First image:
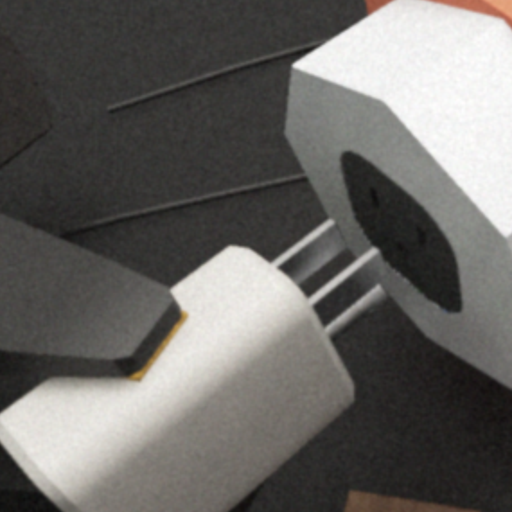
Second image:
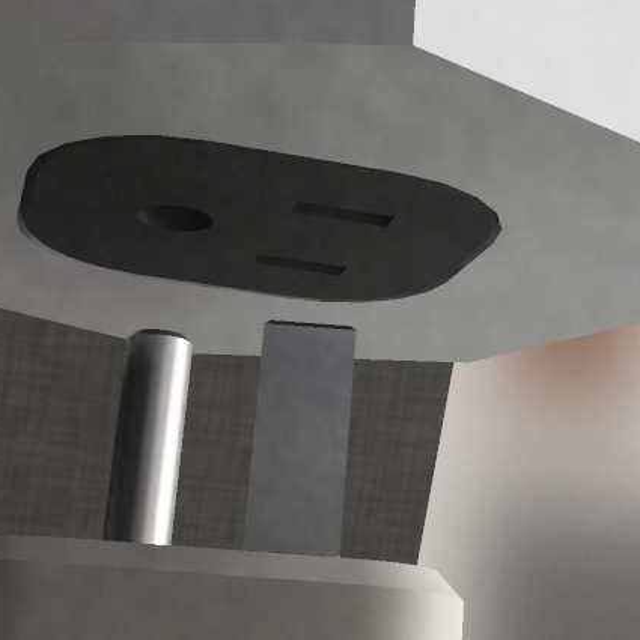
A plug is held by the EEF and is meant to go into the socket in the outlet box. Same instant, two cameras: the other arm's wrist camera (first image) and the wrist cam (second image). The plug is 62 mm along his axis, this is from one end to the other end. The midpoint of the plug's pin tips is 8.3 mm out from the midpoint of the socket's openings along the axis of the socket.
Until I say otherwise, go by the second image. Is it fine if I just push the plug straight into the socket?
Not yet. Turn the plug 15 deg clockwise, as seen from its back end. Shift the plug 0.9 mm toward the camera. Then slide it straight in.
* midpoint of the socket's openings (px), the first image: (401,236)
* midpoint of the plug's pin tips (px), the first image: (370,265)
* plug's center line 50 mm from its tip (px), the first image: (132,456)
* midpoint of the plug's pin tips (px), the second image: (241,341)
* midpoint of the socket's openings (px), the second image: (253,230)
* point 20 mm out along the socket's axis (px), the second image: (228,500)
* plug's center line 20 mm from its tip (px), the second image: (213,623)
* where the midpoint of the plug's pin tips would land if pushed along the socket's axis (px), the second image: (251,234)
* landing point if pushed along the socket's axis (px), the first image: (404,238)
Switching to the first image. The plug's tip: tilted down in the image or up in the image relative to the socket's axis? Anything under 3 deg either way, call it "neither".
neither
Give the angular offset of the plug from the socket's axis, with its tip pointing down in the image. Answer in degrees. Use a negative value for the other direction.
-1
